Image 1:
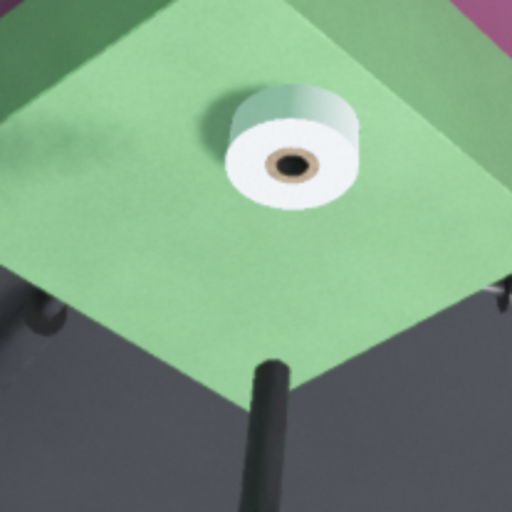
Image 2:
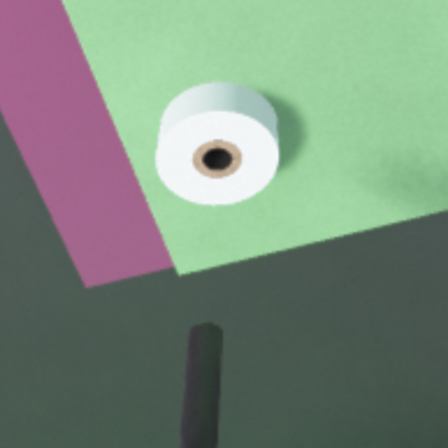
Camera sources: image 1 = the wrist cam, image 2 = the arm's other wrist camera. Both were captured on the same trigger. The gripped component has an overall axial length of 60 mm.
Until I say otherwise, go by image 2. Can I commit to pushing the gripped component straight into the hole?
Yes. It's lined up and straight, so guide it straight in.
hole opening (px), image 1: (292, 165)
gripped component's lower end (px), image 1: (273, 366)
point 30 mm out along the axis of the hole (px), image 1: (269, 404)
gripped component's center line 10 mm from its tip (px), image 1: (263, 467)
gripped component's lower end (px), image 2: (206, 329)
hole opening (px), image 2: (217, 159)
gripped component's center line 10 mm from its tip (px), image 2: (200, 417)
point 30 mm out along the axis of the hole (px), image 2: (203, 364)
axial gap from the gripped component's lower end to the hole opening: 25.9 mm
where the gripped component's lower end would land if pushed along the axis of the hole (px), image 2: (217, 158)
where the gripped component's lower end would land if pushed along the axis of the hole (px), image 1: (292, 166)
